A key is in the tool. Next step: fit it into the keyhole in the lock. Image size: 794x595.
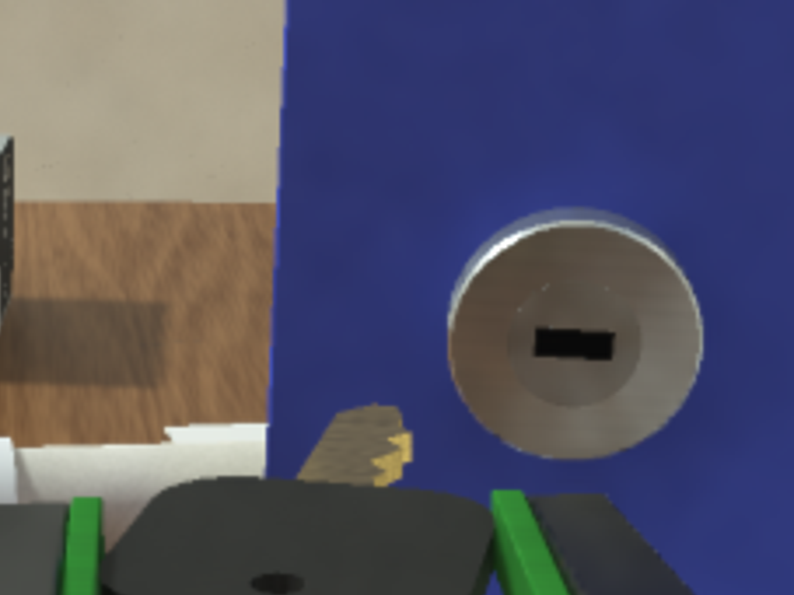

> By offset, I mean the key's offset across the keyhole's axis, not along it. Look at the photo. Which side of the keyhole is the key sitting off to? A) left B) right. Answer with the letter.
A
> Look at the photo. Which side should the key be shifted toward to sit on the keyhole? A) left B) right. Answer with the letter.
B
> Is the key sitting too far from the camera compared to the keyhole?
No
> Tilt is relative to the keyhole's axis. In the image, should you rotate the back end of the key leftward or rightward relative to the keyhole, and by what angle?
Rightward, 8°
